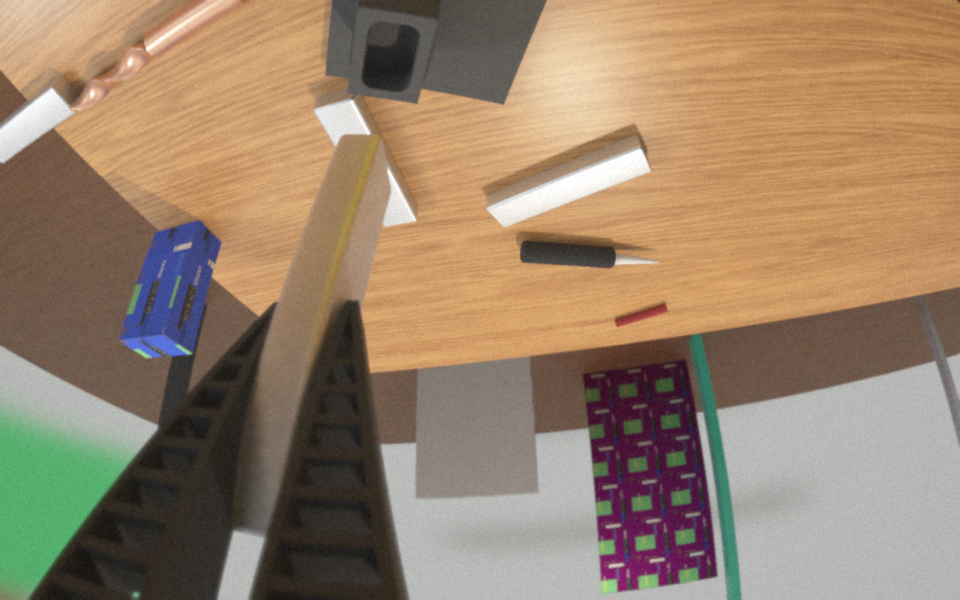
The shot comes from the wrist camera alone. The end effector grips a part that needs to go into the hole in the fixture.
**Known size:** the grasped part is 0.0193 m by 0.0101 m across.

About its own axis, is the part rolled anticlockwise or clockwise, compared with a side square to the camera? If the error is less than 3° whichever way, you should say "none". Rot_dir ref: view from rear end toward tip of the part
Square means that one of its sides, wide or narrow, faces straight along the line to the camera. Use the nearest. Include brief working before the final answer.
Across its tip, its midline runs from [349, 163] to [385, 164]
Square to the camera, that would run from [349, 158] to [384, 169]
So it's rolled about 23° anticlockwise
Answer: Anticlockwise
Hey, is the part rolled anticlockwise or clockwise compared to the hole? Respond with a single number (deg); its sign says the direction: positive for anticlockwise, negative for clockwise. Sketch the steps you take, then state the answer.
Across its tip, its midline runs from [349, 163] to [385, 164]
Matched to the hole, that would run from [349, 160] to [385, 167]
So it's rolled about 15° anticlockwise
Answer: 15
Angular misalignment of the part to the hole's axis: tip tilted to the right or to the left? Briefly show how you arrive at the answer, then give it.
Tip at [367, 163]
50 mm back along its center line: [309, 358]
If it were straight, that would be at [339, 364]
The difference has a component of 30.8 px to the left
At about 5.51 px/mm, that's 30.8 / 5.51 = 5.6 mm
Its rear end leans asin(5.6 / 50) = 6° that way, so its tip points to the right
Answer: Right
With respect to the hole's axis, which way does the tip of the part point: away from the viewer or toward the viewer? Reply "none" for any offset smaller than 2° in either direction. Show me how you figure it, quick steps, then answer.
If it were straight, the part would be seen about 45° from end-on
It's seen about 45° from end-on
Its rear end leans 45 - 45 = 0°
Answer: none
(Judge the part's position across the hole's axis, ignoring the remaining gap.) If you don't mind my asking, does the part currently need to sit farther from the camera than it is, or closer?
closer
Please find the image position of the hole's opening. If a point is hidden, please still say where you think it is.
[389, 58]
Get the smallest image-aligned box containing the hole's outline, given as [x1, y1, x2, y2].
[361, 21, 420, 92]
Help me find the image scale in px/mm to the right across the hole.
3.4
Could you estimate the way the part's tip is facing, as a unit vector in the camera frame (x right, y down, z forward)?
[0.08, -0.84, 0.53]
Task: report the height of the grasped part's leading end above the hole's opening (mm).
42.6 mm
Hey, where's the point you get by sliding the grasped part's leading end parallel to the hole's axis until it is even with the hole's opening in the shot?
[386, 65]
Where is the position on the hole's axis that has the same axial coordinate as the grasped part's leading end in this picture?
[370, 156]
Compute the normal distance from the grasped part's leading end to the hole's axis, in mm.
2.8 mm
